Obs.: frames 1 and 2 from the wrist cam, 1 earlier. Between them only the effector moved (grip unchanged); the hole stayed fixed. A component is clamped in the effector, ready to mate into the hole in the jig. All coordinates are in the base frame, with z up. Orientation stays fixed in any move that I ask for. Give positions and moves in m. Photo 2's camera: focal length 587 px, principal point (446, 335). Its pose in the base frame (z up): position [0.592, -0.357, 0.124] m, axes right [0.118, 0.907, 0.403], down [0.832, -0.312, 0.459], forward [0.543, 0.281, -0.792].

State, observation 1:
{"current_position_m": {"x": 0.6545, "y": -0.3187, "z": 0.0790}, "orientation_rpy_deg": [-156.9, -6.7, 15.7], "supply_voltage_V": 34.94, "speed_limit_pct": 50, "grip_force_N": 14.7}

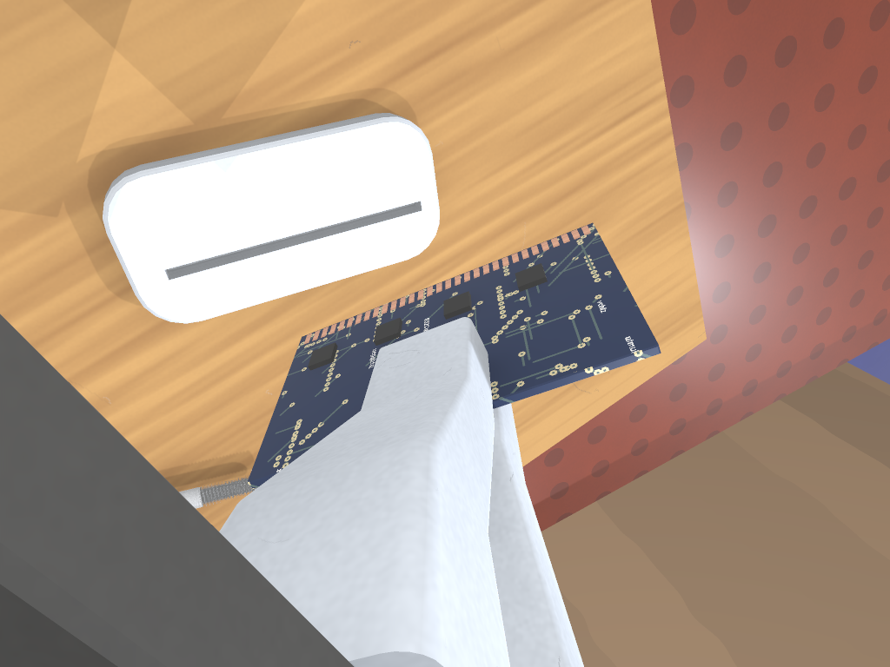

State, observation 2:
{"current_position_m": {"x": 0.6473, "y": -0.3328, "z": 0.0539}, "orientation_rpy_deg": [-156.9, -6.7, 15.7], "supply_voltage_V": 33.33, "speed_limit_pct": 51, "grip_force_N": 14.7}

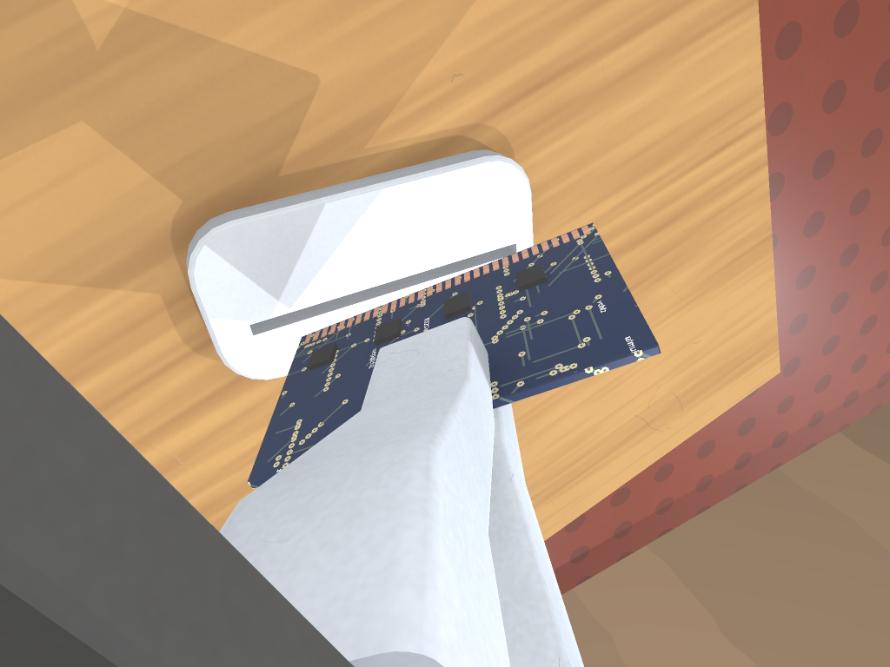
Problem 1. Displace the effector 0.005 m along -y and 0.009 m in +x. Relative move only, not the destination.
{"x": 0.0090, "y": -0.0050, "z": 0.0000}
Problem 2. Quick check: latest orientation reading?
[-156.9, -6.7, 15.7]
